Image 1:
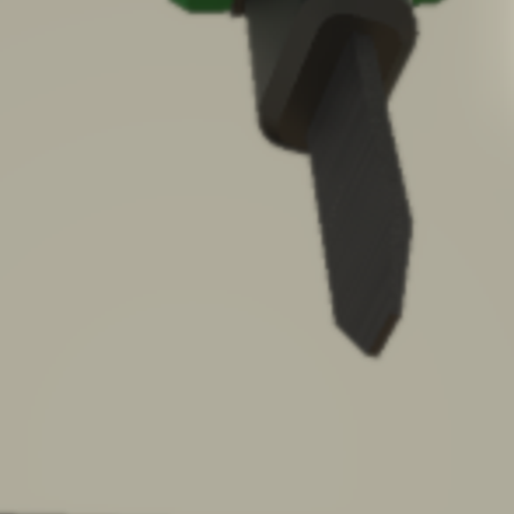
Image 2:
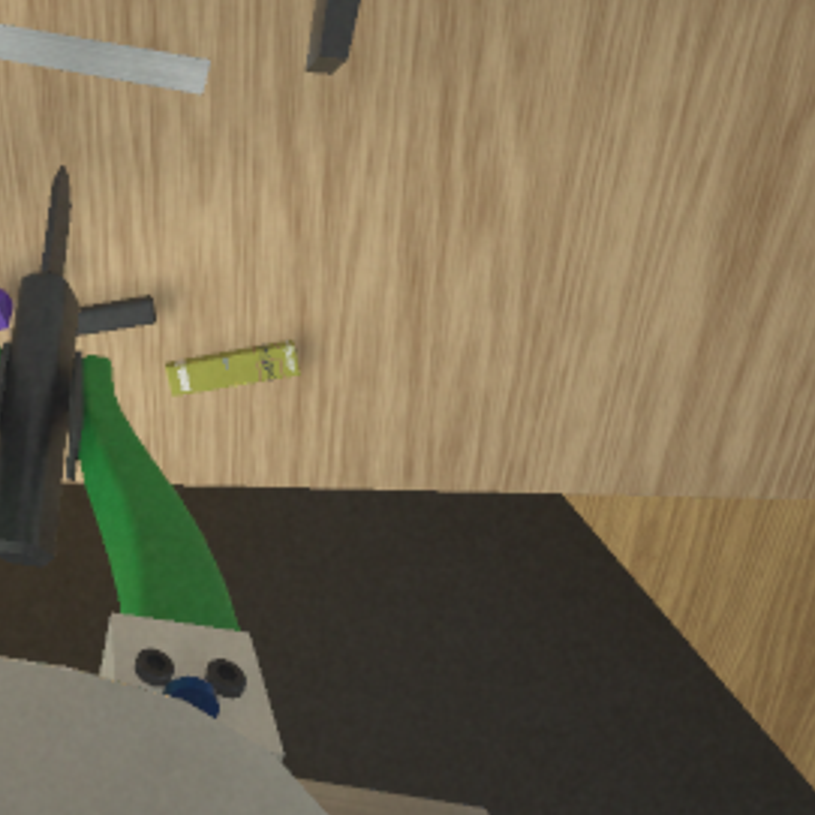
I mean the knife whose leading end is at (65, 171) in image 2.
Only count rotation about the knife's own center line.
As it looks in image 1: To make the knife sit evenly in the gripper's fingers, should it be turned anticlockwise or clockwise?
anticlockwise
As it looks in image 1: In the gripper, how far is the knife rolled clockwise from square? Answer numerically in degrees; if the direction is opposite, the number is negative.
19
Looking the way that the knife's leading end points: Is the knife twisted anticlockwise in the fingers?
yes
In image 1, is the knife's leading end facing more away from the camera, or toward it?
toward
